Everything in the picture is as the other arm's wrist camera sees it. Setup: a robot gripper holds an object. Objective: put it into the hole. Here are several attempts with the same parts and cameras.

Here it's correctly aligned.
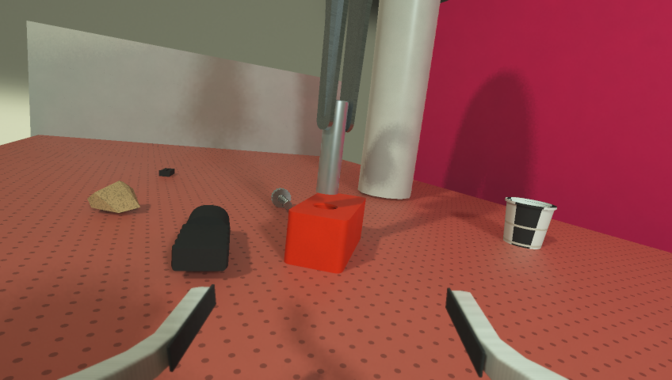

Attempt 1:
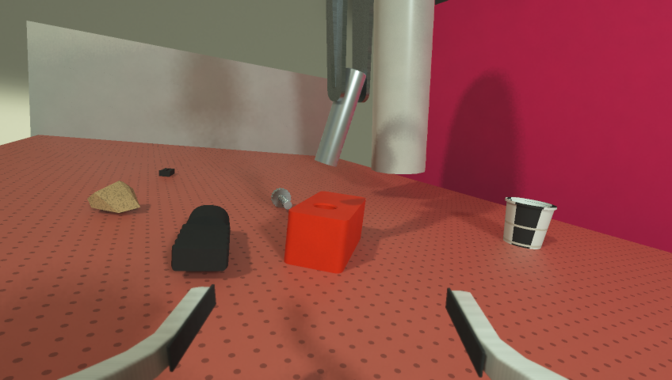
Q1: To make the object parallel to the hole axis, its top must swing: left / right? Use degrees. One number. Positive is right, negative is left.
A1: -12
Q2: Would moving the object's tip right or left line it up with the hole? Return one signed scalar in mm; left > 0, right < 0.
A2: -3.0
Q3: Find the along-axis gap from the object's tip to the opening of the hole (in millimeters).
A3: 28.6

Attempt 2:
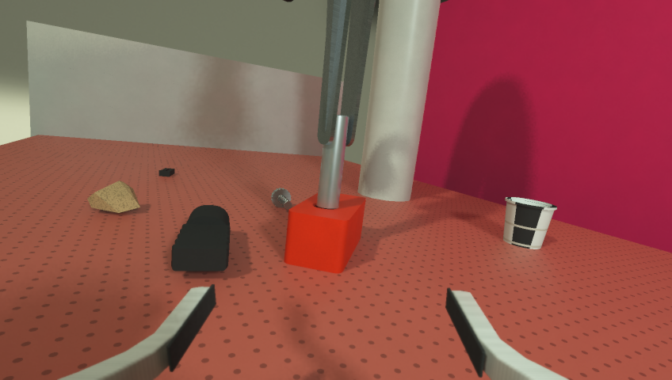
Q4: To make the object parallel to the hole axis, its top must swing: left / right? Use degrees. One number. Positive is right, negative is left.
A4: 0
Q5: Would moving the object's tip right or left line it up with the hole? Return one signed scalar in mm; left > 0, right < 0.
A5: 1.5
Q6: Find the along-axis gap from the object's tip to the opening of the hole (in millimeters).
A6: 0.4

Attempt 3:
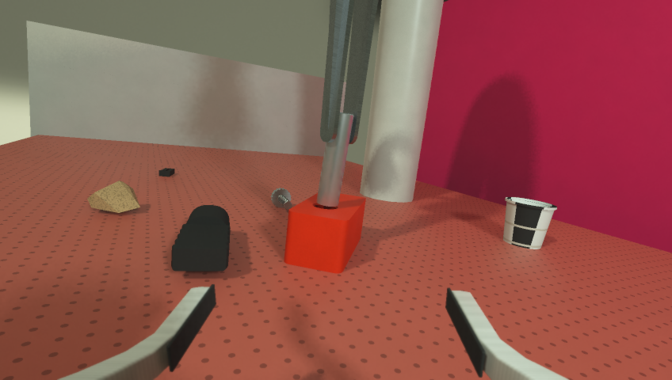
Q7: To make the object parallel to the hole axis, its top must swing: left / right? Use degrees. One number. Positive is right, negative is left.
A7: -3
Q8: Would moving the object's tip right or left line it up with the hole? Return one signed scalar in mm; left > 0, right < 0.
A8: 1.1
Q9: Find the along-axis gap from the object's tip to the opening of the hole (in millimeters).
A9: 2.4

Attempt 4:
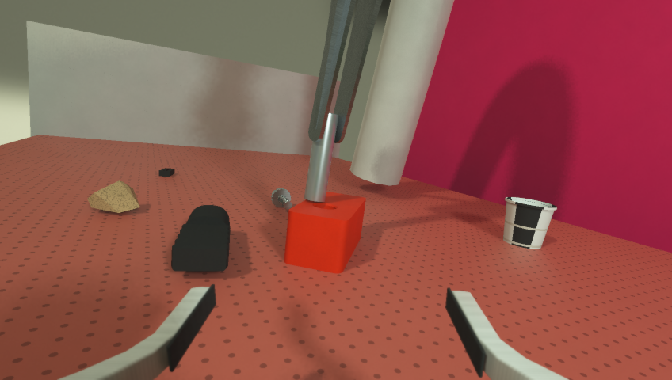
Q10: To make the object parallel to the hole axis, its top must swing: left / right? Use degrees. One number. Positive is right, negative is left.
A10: -3
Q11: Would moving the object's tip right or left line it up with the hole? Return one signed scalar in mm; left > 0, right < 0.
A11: -7.7
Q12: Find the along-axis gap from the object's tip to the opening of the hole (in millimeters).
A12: 1.4

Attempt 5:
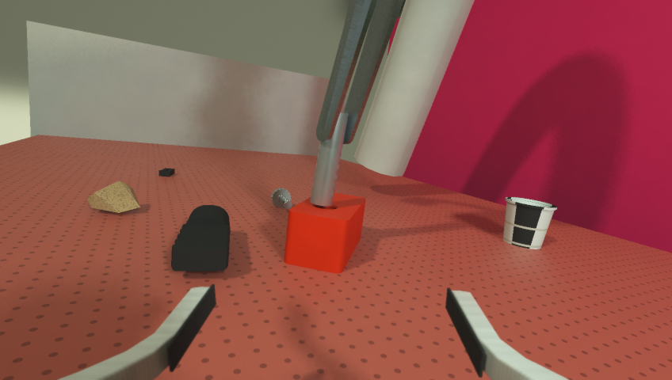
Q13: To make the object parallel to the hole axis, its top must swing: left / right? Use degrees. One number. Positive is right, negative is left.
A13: -3
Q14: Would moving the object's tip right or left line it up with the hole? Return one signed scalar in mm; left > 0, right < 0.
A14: -3.0
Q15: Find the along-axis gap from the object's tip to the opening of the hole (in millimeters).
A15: 2.5

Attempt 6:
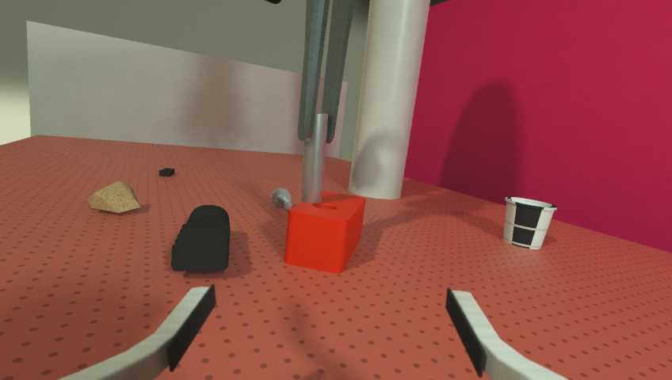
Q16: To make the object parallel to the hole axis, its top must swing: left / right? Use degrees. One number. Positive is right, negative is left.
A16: 2
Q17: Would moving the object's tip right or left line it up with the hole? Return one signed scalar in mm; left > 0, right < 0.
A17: -9.5
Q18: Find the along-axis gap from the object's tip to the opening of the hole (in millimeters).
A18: 0.5

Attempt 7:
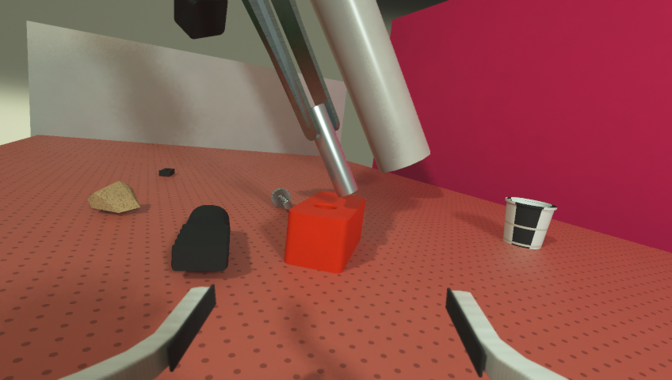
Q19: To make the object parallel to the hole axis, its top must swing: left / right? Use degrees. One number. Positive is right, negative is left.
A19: 29
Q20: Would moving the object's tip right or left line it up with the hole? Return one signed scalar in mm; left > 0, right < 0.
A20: 13.7
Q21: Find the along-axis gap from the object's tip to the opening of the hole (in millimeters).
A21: 10.6
